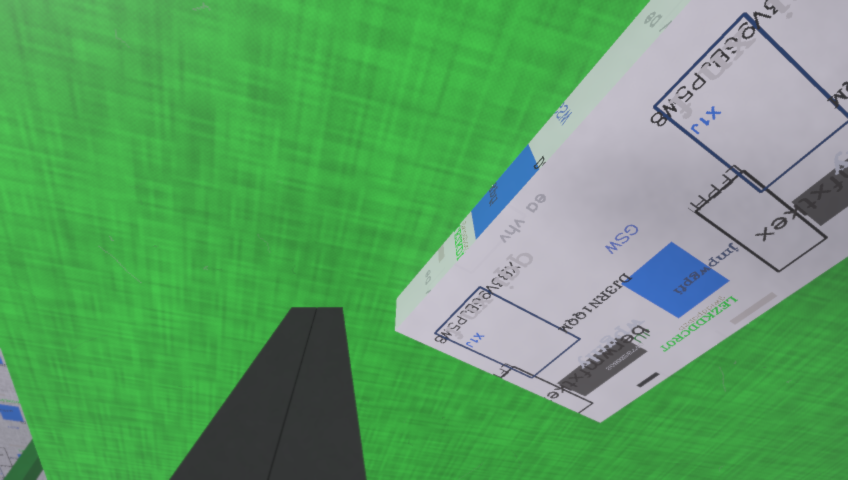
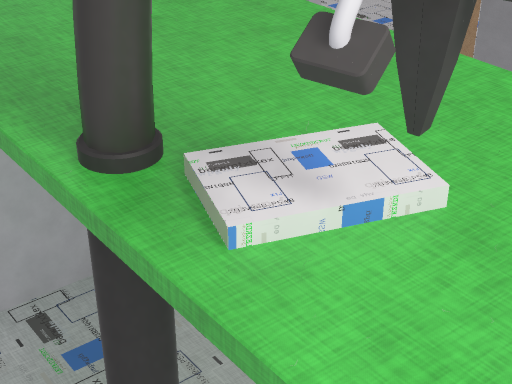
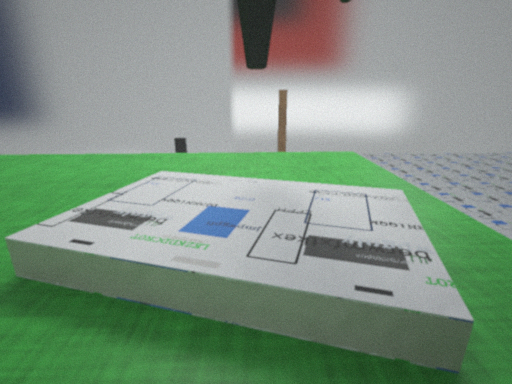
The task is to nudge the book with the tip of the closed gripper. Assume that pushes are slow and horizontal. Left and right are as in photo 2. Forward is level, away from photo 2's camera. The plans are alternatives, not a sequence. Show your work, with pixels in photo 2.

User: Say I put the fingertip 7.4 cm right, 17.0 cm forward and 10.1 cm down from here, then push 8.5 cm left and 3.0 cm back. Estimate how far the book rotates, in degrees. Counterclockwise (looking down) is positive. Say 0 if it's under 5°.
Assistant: Center of mass: [311, 179]
Path: [451, 149] to [371, 163]
Looking along the push, its line passes 0.1 cm right of the center of mass.
That leaves almost no lever to turn it.
Answer: 0

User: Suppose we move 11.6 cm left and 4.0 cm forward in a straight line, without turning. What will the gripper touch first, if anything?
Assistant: Path of the gripper's tip: [418, 132] to [267, 111]
Height above the table: 11.8 cm to 11.8 cm
Nothing is in the way.
Answer: Nothing

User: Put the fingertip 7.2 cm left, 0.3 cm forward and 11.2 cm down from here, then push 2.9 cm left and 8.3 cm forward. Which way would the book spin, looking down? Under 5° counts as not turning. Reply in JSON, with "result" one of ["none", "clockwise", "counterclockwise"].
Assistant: Center of mass: [311, 179]
Path: [319, 250] to [282, 200]
Looking along the push, its line passes 3.8 cm left of the center of mass.
Pushing on the left turns it clockwise.
Answer: {"result": "clockwise"}
